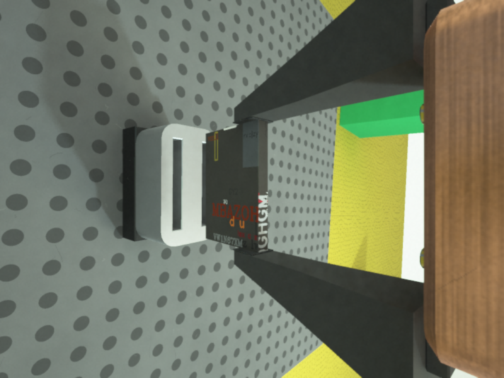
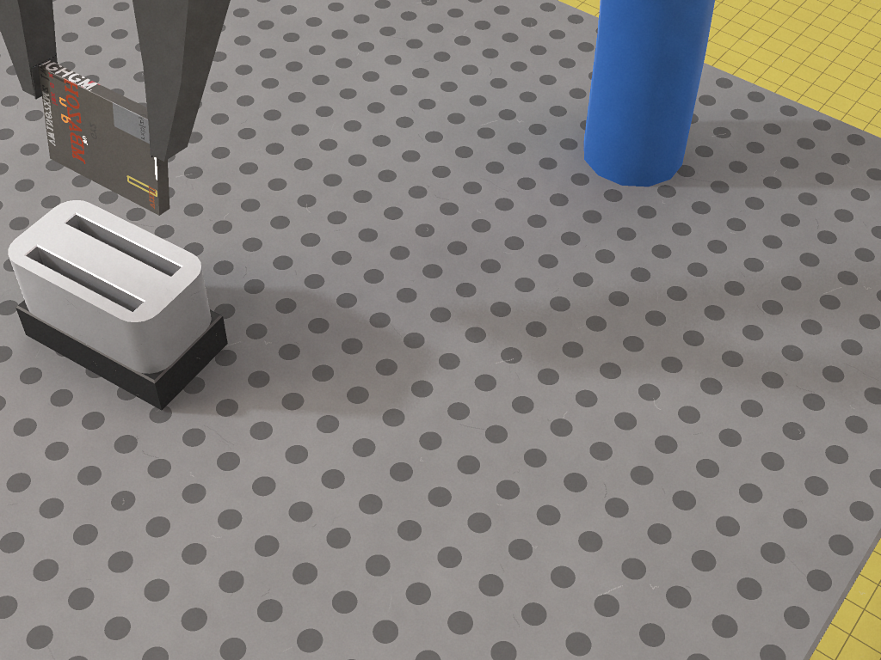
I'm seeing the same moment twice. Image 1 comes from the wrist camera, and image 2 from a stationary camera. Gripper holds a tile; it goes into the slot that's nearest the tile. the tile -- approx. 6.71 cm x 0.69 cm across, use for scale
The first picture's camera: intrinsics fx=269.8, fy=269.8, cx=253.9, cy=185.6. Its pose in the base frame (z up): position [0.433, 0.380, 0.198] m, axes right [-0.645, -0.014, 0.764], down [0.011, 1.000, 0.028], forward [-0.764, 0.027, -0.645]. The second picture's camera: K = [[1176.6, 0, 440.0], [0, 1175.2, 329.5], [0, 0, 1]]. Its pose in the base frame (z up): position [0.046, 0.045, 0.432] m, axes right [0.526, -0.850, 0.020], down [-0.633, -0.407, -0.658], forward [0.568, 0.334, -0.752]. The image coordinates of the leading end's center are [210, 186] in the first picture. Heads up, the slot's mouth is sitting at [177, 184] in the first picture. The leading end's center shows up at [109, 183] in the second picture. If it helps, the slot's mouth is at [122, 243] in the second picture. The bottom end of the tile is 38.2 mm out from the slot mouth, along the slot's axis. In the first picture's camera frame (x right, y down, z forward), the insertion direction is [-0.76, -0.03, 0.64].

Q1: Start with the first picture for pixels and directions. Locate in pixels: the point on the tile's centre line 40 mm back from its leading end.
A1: [250, 186]
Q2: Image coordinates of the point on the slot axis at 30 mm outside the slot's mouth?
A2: [203, 185]
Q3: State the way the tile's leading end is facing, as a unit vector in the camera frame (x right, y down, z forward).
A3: [-0.67, 0.00, 0.75]
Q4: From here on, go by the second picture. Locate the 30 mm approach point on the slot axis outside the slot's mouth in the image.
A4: [110, 198]
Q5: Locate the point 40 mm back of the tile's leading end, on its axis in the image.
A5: [102, 109]
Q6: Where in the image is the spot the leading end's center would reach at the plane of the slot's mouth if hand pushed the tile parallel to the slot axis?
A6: [124, 242]
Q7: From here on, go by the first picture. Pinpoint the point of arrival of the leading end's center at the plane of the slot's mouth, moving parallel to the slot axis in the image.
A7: [176, 184]
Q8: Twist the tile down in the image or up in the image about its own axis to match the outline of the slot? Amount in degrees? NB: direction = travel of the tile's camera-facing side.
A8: down, 1°
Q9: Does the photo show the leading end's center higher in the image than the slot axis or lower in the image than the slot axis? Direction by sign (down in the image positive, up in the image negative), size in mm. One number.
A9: 0.0
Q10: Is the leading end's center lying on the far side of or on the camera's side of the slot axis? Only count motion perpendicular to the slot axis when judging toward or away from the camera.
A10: camera's side
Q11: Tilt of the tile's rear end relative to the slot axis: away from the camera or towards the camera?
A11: towards
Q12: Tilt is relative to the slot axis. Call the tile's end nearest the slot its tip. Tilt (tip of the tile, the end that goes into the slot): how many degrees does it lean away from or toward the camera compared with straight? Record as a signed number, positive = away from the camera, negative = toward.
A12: 8°
